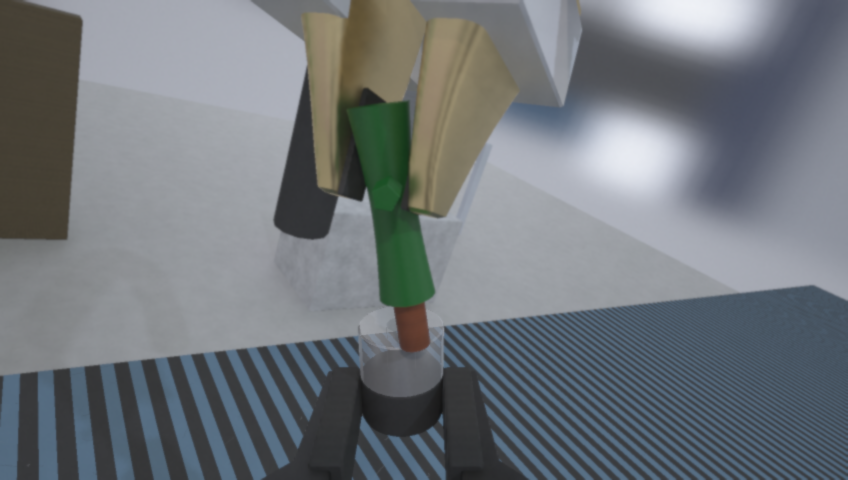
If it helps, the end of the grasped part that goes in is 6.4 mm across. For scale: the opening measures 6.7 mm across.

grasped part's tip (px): x=415, y=344
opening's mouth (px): x=401, y=324
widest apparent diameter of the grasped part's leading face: 31 px
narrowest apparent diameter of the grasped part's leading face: 15 px
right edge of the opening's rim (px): x=415, y=324
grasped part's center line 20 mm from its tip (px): x=401, y=254
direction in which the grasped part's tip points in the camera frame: [0.13, 0.94, 0.30]
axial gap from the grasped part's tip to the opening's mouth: 1 mm
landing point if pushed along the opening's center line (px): x=415, y=350
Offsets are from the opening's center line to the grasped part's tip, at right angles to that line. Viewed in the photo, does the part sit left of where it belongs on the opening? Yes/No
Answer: No
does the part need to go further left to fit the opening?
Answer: yes
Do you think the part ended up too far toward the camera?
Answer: Yes
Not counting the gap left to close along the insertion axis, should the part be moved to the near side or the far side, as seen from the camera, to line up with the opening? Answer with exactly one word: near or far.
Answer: far
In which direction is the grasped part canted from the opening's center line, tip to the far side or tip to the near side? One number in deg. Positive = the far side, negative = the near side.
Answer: -3
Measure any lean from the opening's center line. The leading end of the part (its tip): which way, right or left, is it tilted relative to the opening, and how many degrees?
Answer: Right, 7°
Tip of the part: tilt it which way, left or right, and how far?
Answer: 7° to the left
